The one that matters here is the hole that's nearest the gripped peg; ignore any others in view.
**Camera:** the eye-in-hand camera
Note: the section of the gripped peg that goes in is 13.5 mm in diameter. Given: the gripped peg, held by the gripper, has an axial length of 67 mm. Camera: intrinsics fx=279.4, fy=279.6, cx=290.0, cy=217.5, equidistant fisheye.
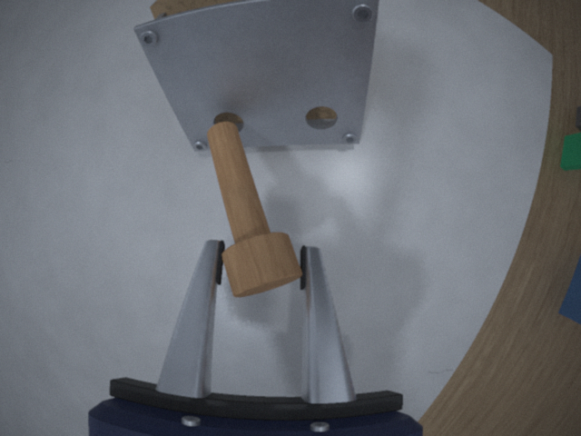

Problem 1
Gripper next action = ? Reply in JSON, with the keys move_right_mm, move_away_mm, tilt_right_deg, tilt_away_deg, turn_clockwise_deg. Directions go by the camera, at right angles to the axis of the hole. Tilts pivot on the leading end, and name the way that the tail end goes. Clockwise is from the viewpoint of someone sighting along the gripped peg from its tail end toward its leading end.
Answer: {"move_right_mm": 1.8, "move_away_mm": 1.7, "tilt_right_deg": -21, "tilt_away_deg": 0, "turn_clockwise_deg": 0}

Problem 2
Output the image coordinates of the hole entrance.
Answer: [228, 123]

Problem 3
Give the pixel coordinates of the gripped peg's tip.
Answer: [222, 132]

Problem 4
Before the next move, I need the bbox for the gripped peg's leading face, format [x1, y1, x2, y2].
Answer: [207, 121, 237, 142]

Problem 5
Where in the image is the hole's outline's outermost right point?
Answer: [243, 126]

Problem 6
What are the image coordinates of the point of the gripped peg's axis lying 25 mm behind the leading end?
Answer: [235, 180]

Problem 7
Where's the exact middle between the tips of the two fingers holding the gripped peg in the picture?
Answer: [262, 245]

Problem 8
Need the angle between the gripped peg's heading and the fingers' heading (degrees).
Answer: 21

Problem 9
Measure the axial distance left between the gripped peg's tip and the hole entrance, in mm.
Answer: 7.7

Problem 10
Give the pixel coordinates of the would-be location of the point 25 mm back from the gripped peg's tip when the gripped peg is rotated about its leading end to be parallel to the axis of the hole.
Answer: [212, 180]
